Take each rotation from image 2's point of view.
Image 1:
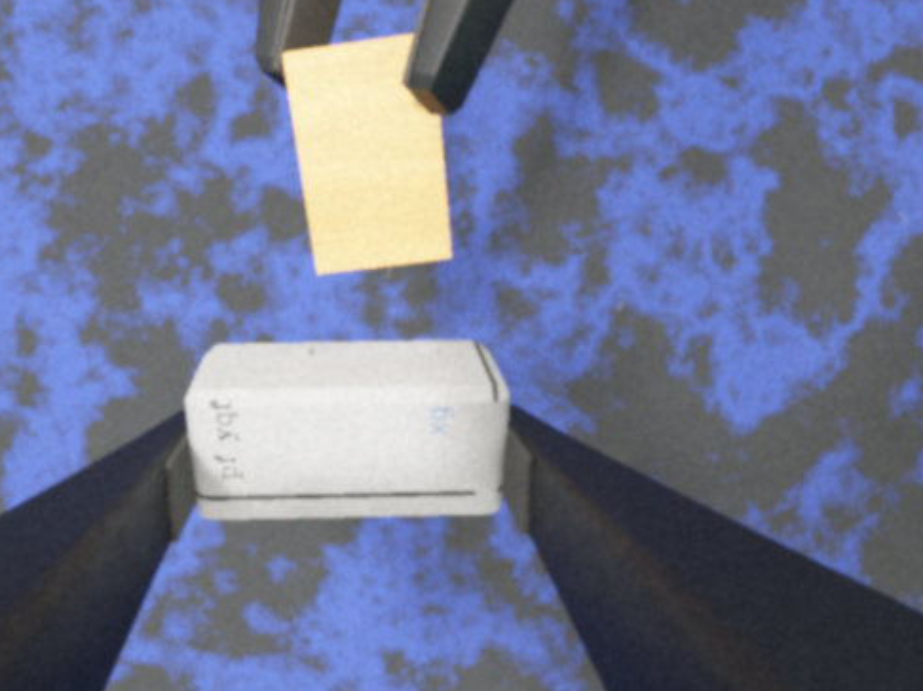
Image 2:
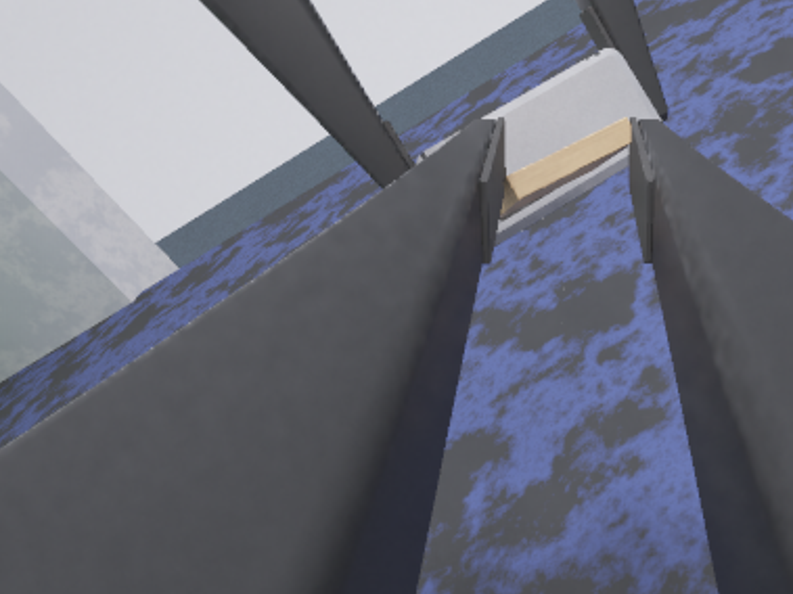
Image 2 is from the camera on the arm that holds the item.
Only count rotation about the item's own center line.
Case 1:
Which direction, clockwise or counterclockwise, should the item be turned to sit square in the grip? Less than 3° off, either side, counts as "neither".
clockwise
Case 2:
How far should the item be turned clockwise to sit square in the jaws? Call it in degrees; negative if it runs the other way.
28
